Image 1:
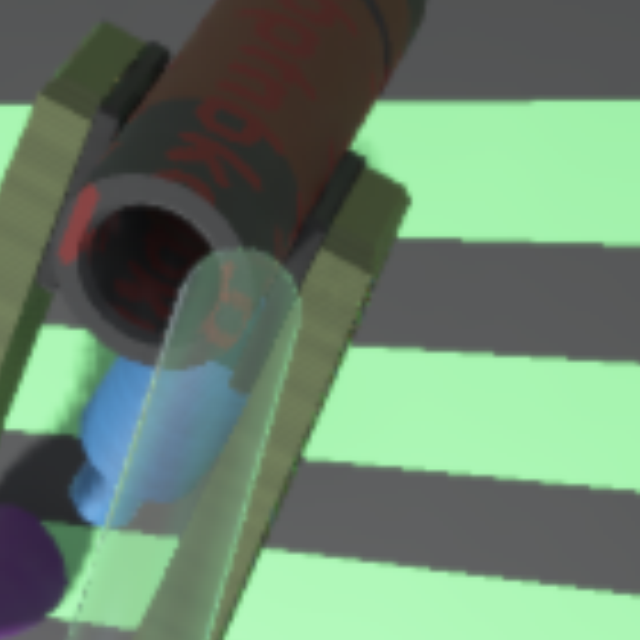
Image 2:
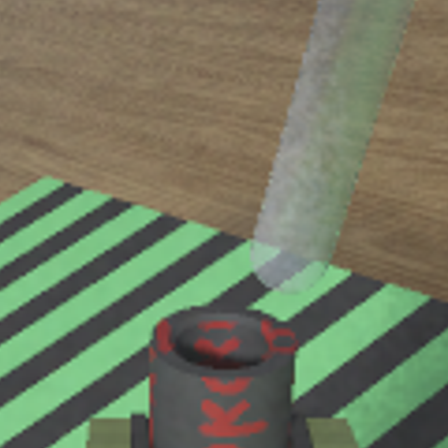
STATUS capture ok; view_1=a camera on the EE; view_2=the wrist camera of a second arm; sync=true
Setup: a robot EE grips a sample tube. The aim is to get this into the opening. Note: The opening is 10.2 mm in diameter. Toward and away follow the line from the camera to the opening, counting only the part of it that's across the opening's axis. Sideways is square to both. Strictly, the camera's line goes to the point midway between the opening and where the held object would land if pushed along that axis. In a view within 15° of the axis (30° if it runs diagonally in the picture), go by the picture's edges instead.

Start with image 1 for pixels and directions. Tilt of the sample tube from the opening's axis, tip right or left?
Left
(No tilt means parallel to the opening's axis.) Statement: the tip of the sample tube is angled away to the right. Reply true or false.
false
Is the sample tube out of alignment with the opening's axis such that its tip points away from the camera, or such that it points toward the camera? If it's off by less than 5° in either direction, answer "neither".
Toward
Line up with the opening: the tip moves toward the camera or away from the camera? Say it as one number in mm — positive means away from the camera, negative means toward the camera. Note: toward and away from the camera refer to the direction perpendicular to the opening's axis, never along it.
7
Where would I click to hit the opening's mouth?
x=152, y=275
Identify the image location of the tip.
x=252, y=270
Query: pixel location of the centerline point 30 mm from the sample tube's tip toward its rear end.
x=149, y=602
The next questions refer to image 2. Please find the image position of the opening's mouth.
x=223, y=340
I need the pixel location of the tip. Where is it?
x=281, y=284
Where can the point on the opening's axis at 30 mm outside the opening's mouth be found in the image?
x=235, y=71
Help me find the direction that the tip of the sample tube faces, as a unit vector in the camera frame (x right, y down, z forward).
[-0.16, 0.77, 0.61]
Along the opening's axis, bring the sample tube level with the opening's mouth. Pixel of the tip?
x=279, y=309
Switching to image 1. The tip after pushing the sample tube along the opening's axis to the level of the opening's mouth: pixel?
x=265, y=247
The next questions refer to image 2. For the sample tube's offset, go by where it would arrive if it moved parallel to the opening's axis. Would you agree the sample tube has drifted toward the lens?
No
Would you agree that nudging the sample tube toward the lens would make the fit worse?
No
